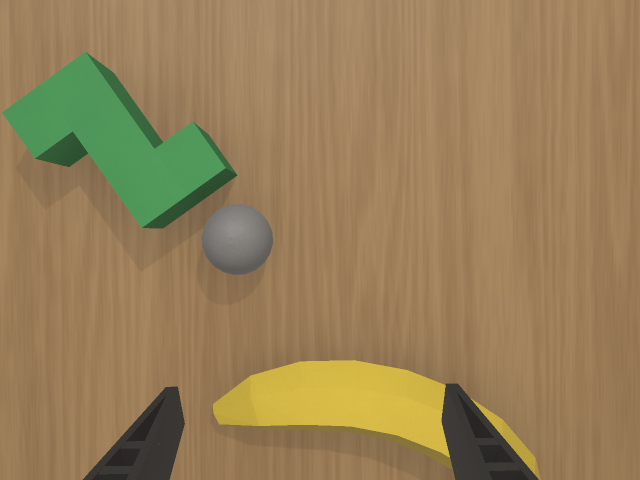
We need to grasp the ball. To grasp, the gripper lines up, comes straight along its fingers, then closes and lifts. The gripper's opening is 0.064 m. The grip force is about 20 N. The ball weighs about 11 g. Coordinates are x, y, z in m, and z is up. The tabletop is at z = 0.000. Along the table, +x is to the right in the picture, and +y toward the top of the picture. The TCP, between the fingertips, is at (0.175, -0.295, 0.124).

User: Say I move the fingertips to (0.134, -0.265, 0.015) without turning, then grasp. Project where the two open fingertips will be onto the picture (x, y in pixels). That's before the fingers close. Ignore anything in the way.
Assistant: (161, 260) and (298, 258)

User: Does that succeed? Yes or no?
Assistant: Yes
